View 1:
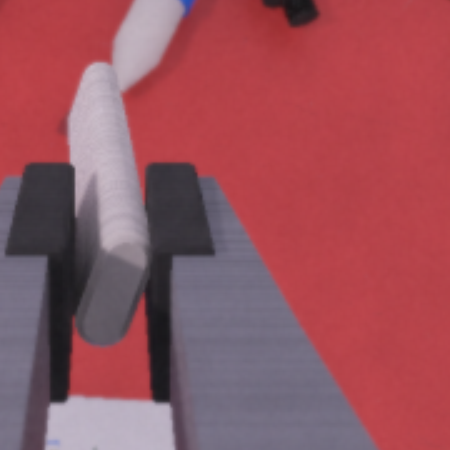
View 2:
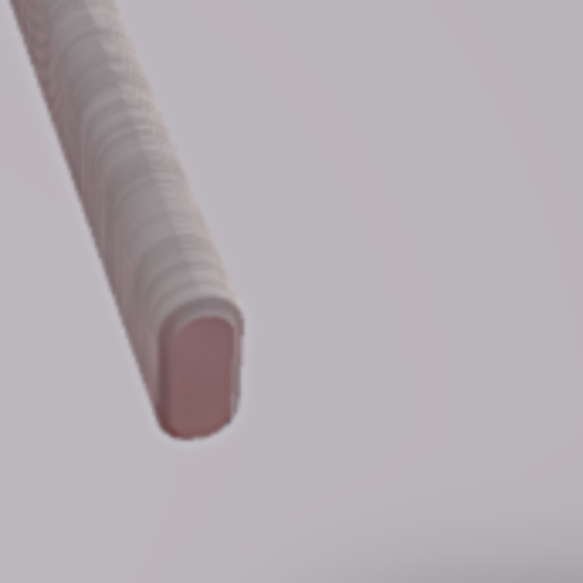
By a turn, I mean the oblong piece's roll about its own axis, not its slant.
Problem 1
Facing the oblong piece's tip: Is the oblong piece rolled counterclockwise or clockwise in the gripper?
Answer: counterclockwise

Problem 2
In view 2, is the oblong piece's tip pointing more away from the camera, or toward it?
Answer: toward

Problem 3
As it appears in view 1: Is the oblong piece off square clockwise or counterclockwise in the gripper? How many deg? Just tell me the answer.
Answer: clockwise, 19 degrees

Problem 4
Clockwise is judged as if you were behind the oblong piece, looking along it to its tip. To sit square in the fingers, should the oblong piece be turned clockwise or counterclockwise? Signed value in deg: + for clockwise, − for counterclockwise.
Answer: -19
